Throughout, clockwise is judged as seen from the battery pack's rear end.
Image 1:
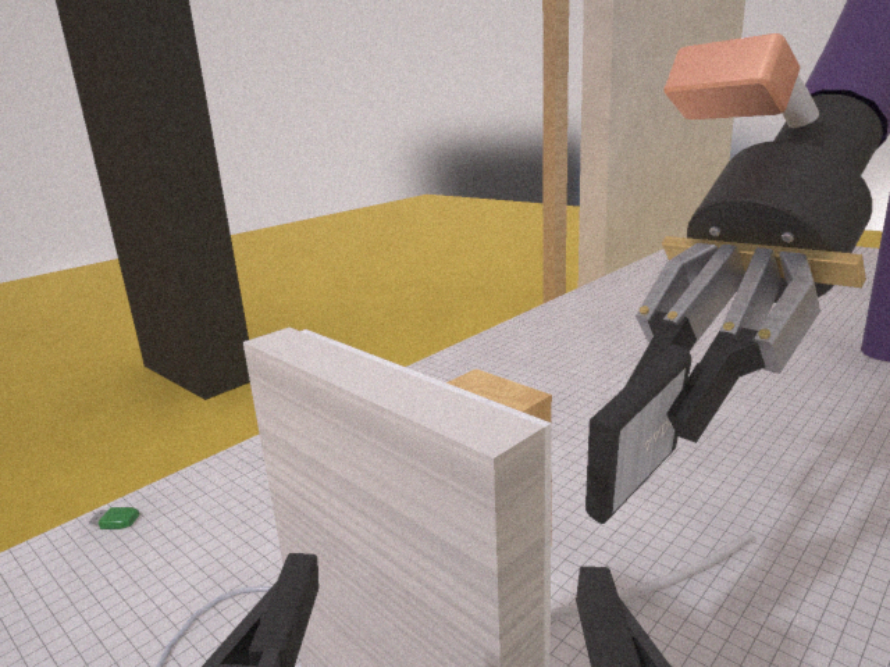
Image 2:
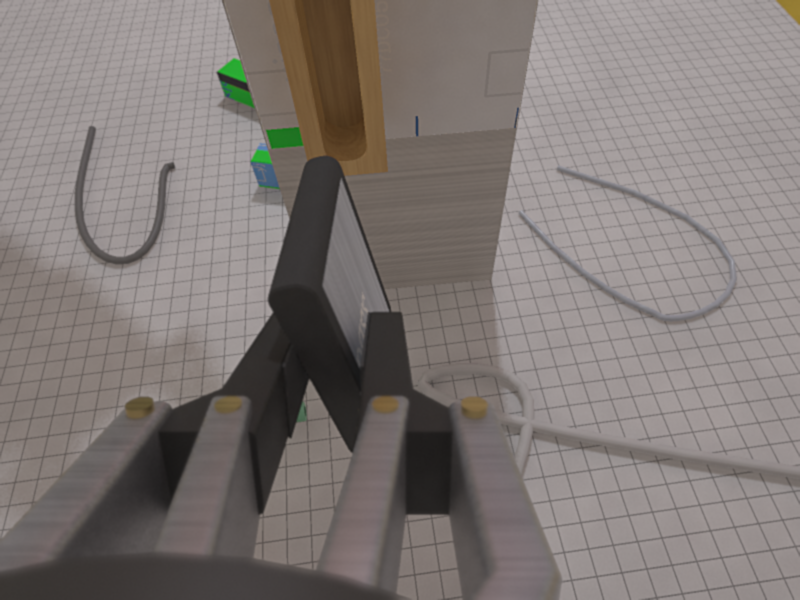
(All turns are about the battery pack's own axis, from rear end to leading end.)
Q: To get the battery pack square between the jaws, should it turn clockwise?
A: yes
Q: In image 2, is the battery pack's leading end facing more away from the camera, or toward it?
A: away
